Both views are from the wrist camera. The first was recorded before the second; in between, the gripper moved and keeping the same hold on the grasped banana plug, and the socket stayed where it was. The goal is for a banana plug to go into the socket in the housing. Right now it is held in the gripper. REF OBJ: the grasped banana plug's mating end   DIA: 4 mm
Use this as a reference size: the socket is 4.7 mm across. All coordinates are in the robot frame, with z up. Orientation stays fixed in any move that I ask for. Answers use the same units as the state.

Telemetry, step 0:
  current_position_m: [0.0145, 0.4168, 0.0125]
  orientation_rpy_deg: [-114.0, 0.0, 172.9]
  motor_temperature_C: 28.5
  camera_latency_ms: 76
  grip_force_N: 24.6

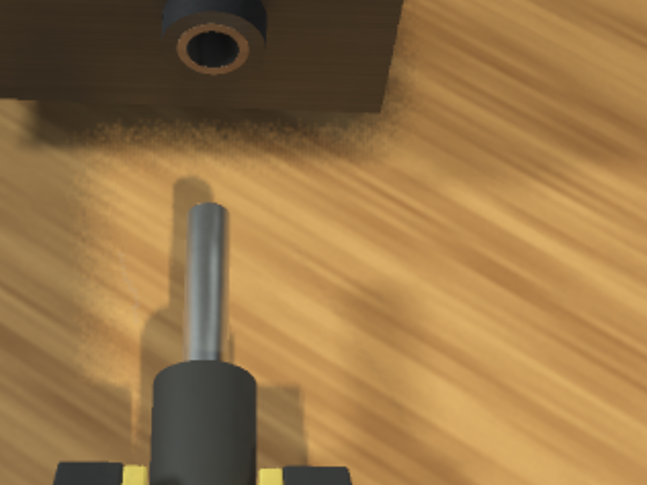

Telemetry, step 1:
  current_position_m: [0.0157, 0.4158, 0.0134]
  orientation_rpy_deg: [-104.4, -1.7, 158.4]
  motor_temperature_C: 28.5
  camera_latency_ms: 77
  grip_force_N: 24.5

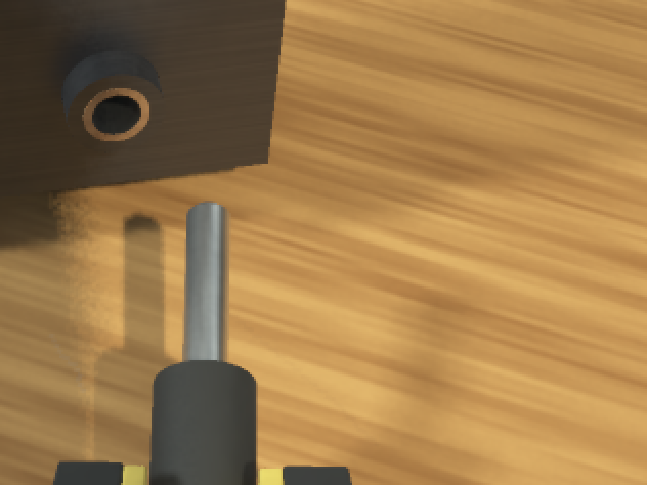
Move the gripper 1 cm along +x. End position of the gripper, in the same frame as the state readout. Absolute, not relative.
[0.0257, 0.4158, 0.0134]
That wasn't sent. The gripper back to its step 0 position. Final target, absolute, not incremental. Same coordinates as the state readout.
[0.0145, 0.4168, 0.0125]
